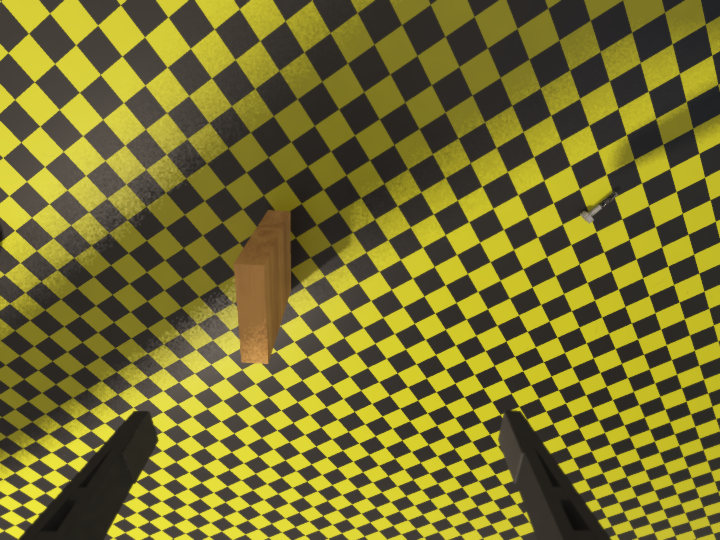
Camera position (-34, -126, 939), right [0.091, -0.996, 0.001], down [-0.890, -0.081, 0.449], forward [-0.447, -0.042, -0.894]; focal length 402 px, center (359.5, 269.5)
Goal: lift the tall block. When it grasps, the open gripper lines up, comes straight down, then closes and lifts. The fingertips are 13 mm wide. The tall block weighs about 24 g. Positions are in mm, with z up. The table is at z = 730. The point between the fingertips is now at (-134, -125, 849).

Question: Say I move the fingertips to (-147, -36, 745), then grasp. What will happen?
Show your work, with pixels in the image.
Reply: Open fingertips: (78, 281) and (275, 281)
Their height above the table: 15 mm
Way in: a finger hits the tall block at (252, 326).
Answer: A finger hits the tall block on the way in.
